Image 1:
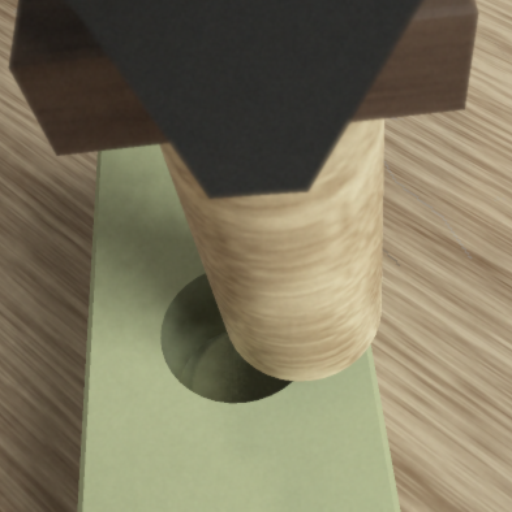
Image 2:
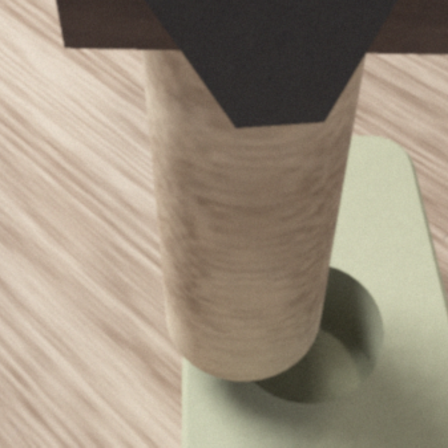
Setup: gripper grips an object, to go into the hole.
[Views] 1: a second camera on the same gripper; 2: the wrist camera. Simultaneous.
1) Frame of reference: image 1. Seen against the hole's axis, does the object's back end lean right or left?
left
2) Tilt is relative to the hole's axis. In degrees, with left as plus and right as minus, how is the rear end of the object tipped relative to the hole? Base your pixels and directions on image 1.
+4°
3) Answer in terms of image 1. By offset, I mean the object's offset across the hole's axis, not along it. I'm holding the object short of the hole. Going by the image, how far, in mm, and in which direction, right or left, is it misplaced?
10.8 mm, right
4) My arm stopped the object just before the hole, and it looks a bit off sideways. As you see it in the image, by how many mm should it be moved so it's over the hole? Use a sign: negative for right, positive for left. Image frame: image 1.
+10.8 mm
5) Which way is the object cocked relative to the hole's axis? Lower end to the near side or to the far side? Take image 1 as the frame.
far side
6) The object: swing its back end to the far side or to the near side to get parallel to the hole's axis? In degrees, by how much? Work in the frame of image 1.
5° to the far side
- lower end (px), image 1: (302, 306)
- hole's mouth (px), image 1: (238, 330)
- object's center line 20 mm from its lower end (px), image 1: (292, 245)
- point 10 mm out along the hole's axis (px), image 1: (234, 299)
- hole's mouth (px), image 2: (308, 328)
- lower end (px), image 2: (244, 309)
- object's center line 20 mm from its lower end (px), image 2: (247, 235)
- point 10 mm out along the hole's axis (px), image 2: (309, 301)
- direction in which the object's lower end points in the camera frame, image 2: [-0.08, 0.72, 0.69]
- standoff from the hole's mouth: 7.4 mm
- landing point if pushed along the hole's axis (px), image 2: (246, 329)
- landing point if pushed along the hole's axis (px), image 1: (302, 328)
